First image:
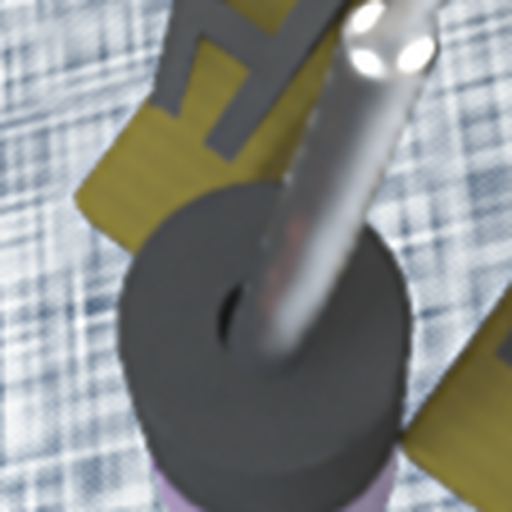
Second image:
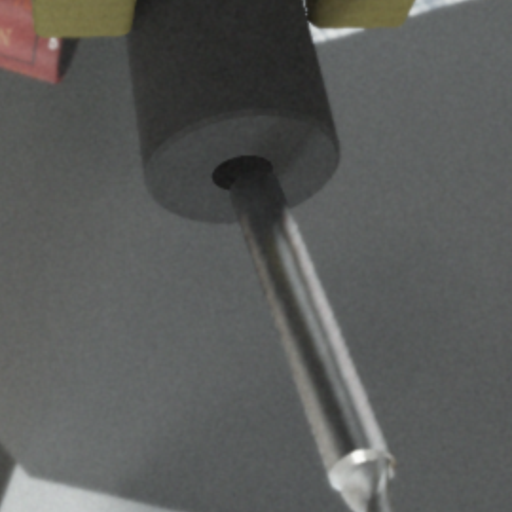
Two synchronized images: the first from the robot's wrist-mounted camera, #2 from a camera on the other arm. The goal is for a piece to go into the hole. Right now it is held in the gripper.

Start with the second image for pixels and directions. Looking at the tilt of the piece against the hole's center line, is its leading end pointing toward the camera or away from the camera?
away
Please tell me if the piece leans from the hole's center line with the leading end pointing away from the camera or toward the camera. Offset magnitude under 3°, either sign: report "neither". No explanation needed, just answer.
away
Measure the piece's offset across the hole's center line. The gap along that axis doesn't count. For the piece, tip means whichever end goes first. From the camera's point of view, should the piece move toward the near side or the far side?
Toward the near side.
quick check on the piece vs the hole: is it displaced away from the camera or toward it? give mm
away from the camera, 1.4 mm
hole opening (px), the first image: [263, 322]
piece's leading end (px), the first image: [264, 348]
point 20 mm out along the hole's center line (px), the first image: [252, 207]
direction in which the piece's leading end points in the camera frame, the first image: [-0.14, 0.50, 0.85]
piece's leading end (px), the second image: [253, 187]
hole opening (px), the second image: [242, 173]
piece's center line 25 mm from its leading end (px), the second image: [349, 436]
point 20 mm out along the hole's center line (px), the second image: [288, 415]
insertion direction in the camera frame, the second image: [-0.04, -0.82, 0.57]
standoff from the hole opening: 0.6 mm
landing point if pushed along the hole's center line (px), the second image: [252, 181]
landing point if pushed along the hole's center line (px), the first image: [264, 351]
